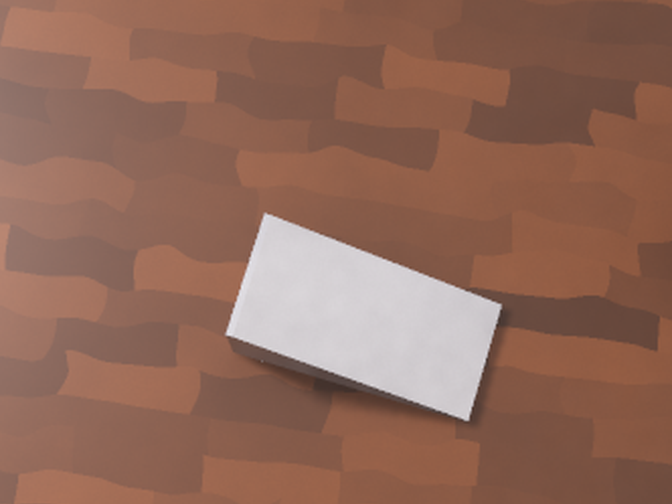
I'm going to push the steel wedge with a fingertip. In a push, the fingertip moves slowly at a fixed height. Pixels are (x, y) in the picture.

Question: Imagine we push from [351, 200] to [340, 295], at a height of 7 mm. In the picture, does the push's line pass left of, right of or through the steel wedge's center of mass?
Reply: Through it

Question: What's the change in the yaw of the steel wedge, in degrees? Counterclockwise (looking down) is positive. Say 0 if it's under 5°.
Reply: 0
